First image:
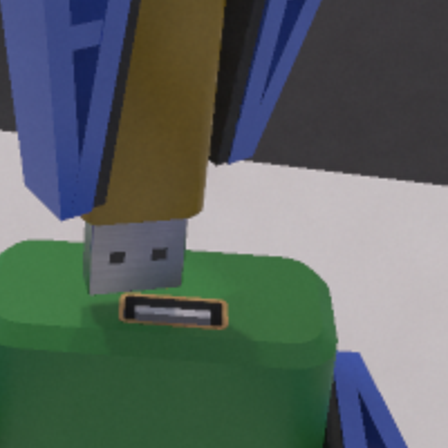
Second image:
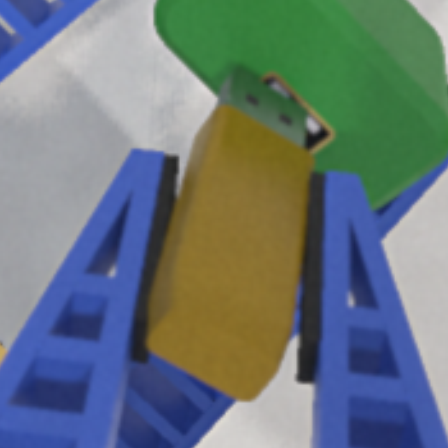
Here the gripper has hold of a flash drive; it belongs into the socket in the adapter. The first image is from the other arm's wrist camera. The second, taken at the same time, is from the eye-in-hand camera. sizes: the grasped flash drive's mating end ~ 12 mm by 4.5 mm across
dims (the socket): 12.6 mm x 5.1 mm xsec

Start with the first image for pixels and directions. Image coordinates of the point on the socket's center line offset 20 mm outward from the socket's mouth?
(183, 174)
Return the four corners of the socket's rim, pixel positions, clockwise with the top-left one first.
(125, 295), (222, 302), (223, 327), (122, 319)
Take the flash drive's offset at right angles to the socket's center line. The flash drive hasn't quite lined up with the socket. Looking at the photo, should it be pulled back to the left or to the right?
It should be pulled back to the right.
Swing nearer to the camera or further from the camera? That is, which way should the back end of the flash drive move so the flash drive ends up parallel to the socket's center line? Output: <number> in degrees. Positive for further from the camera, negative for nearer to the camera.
4
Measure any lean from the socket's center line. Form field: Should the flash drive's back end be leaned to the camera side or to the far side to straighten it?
The back end should be leaned 4° to the far side.
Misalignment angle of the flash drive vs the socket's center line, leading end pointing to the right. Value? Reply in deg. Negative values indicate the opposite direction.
-1
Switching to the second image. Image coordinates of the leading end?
(264, 98)
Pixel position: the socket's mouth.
(289, 114)
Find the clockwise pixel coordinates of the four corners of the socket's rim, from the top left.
(246, 94), (272, 74), (332, 134), (305, 154)
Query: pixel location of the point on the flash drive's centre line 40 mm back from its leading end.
(225, 293)
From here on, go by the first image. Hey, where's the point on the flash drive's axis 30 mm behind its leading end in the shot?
(146, 74)
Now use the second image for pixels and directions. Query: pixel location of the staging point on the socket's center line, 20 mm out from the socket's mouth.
(280, 193)
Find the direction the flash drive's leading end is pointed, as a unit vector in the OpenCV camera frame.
[0.14, -0.39, 0.91]
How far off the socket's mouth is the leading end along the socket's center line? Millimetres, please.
4 mm
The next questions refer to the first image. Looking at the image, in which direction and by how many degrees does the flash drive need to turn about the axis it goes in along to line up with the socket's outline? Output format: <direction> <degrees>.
clockwise 16
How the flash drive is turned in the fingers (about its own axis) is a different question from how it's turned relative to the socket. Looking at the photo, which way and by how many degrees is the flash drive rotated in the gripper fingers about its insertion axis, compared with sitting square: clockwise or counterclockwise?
clockwise, 26°
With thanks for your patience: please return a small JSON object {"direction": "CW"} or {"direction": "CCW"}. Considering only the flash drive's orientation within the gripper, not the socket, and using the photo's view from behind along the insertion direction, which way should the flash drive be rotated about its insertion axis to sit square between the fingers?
{"direction": "CCW"}
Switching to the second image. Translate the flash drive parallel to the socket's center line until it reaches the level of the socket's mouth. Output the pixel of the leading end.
(266, 85)
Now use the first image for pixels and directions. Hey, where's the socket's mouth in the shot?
(173, 311)
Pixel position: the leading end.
(131, 280)
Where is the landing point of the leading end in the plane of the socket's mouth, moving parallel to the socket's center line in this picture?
(130, 304)
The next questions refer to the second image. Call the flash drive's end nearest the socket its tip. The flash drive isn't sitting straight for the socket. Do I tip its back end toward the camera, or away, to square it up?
Toward
